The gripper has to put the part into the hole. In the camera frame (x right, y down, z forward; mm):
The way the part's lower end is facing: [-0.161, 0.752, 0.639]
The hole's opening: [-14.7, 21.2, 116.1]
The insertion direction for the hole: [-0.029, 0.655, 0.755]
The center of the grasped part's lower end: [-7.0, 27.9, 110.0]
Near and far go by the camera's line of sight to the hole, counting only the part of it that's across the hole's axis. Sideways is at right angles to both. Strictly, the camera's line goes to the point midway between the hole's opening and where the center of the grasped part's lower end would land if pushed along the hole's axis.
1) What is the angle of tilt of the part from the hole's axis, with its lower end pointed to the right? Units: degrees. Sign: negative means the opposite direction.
-9

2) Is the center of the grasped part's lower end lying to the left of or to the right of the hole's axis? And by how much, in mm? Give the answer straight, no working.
Right, 6.3 mm

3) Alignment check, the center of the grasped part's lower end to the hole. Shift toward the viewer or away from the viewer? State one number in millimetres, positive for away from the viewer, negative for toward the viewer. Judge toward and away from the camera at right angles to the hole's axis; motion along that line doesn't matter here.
10.0

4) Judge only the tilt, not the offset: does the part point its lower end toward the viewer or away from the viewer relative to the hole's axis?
Toward
